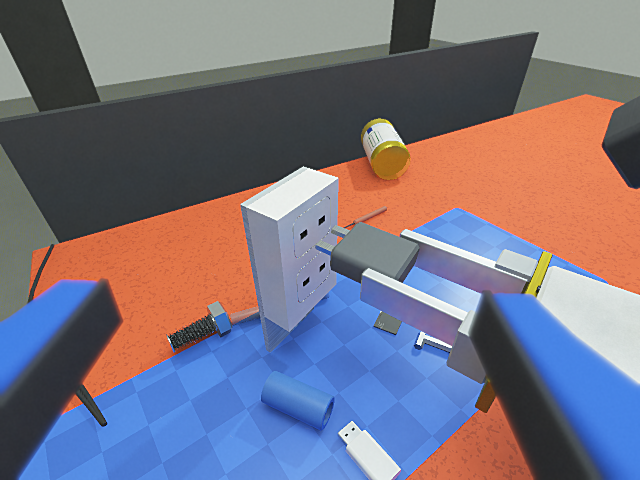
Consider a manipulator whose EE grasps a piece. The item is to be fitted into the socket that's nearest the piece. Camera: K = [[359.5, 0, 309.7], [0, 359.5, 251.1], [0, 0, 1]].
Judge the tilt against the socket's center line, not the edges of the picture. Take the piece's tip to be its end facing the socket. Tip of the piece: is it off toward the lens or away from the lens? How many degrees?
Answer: Toward the lens, 6°
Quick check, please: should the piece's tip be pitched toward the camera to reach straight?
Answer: No
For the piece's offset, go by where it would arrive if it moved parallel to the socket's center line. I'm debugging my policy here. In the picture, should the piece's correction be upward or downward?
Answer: Upward
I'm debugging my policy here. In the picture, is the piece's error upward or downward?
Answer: Downward
